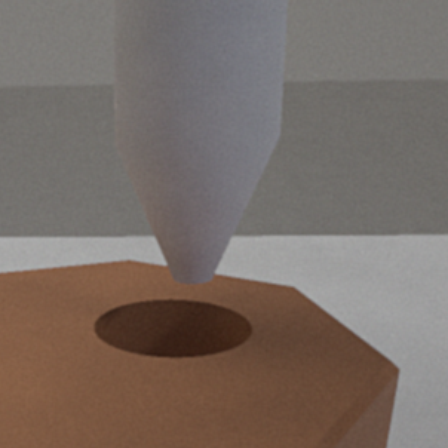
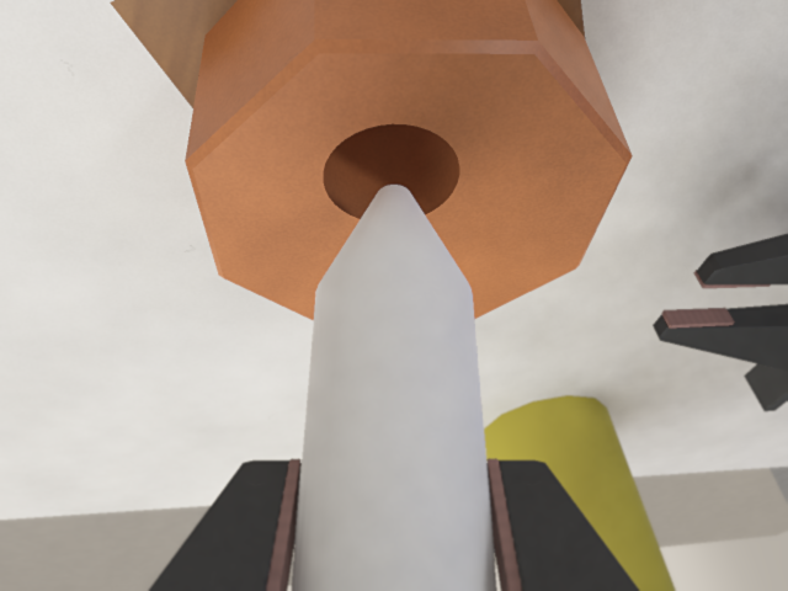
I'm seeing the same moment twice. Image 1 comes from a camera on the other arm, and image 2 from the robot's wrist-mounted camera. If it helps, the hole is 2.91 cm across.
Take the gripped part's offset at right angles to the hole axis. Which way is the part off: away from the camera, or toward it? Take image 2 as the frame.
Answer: toward

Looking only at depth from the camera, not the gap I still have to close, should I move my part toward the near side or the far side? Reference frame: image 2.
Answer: Toward the far side.

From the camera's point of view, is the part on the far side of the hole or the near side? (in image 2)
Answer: The near side

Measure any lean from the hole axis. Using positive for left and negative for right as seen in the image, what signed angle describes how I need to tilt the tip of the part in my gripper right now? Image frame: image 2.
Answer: 4°
